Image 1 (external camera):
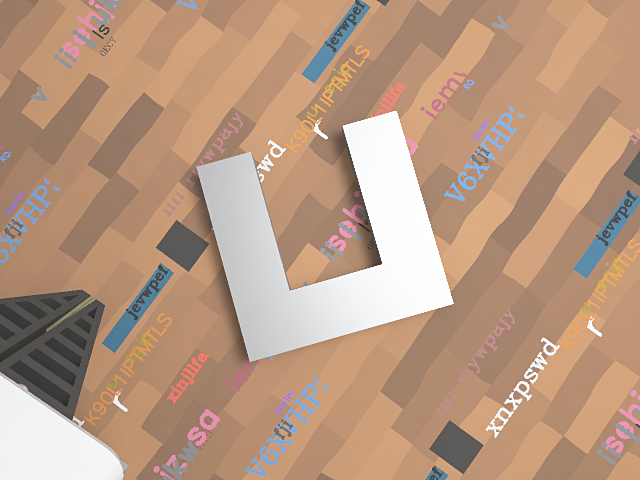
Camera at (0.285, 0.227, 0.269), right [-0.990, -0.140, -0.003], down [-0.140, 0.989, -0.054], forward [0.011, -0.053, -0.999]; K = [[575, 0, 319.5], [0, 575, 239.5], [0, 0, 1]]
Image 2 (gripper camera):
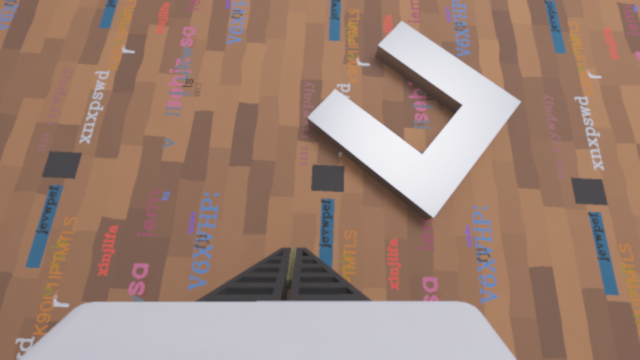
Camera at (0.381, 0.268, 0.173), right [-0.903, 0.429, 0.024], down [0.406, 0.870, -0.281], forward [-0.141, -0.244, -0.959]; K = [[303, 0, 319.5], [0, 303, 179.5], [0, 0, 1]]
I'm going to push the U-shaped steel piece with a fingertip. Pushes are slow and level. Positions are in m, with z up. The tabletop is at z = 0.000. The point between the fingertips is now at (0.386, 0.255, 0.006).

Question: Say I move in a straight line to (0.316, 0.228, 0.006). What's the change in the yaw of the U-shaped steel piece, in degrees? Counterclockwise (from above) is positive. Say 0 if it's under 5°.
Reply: 0
